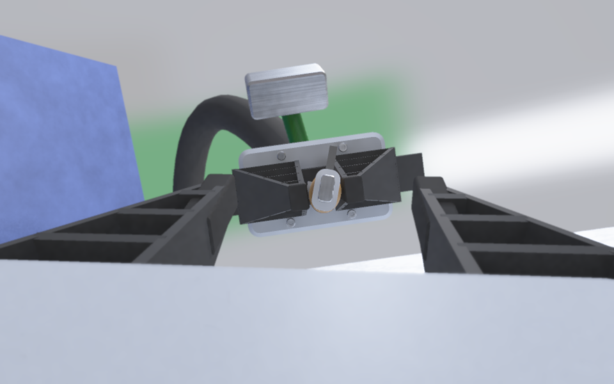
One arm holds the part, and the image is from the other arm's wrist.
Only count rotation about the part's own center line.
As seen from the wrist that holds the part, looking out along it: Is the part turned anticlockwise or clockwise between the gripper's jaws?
Anticlockwise

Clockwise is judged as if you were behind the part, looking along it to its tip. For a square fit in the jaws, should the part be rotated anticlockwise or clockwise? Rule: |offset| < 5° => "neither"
Clockwise

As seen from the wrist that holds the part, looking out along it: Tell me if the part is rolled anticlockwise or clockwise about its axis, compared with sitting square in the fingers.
Anticlockwise
